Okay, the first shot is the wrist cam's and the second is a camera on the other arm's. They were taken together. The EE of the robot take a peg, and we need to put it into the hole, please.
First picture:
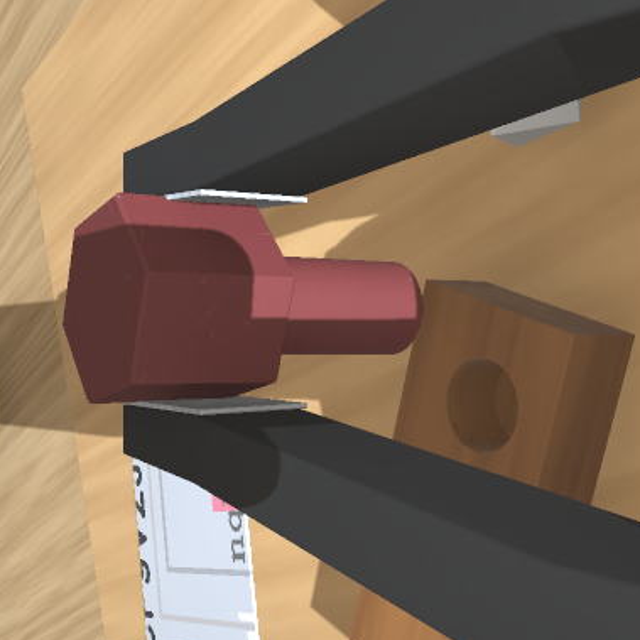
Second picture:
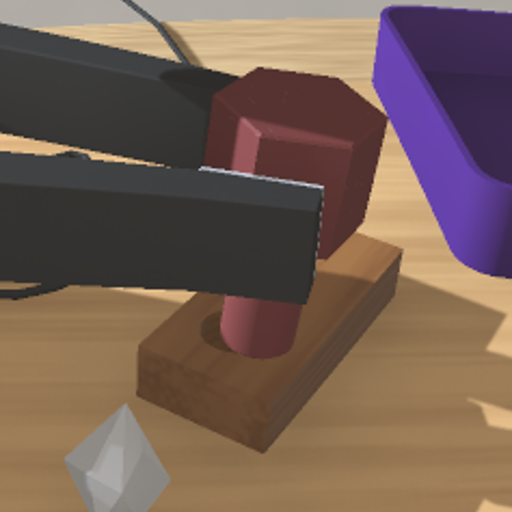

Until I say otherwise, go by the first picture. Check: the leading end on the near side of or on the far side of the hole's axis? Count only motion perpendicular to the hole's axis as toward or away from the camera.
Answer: far side
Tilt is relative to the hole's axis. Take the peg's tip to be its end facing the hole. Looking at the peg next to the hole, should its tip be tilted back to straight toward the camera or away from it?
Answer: Its tip should be tilted back away from the camera.
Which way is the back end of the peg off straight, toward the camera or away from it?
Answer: Away from the camera, by 4°.
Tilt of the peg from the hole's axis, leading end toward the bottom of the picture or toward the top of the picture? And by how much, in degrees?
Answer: down, 1°
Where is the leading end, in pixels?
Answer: [396, 308]
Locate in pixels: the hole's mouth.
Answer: [481, 405]
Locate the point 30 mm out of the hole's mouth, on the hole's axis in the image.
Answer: [343, 413]
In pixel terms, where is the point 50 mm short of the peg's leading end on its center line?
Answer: [125, 301]
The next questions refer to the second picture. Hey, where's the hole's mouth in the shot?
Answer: [234, 330]
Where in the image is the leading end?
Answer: [256, 337]
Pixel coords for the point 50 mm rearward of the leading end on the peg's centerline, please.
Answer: [298, 123]
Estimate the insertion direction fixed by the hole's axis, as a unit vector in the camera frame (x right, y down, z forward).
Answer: [-0.02, 0.81, 0.59]
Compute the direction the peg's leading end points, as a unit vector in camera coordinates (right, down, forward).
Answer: [-0.09, 0.78, 0.62]
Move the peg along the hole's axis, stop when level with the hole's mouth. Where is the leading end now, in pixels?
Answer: [251, 382]
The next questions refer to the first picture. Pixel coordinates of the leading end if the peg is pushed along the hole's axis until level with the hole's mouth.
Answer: [447, 308]
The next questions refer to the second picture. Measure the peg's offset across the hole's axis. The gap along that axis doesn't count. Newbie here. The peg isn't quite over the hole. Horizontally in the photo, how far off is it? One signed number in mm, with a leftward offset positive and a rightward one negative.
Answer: -4.9 mm
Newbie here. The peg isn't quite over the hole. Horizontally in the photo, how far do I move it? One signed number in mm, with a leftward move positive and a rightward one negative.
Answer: +4.9 mm
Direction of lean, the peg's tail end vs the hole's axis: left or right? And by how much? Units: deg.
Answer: right, 4°
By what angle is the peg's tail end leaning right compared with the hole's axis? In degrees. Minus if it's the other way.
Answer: 4
